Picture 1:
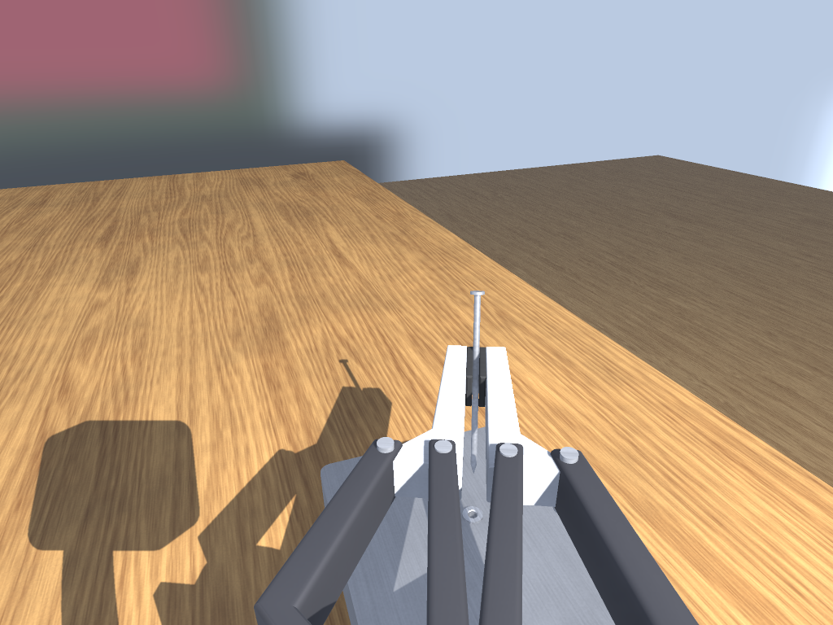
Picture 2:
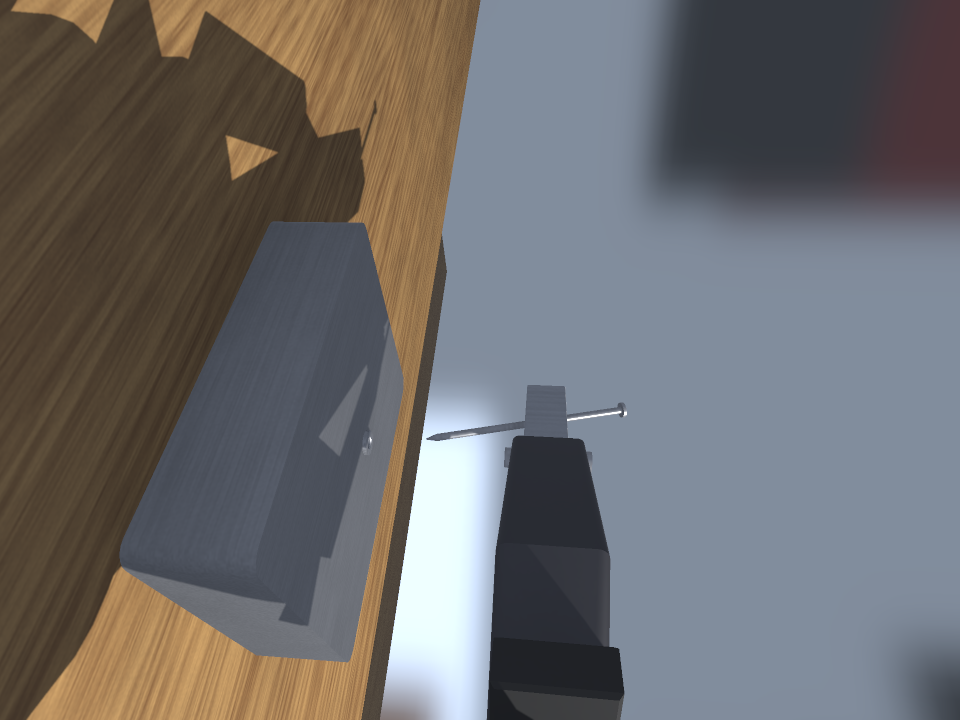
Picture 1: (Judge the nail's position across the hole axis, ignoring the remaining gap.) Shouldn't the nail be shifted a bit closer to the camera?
Yes
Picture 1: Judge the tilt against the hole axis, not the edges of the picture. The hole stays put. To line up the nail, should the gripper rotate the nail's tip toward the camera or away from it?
Rotate the tip 18° away from the camera.
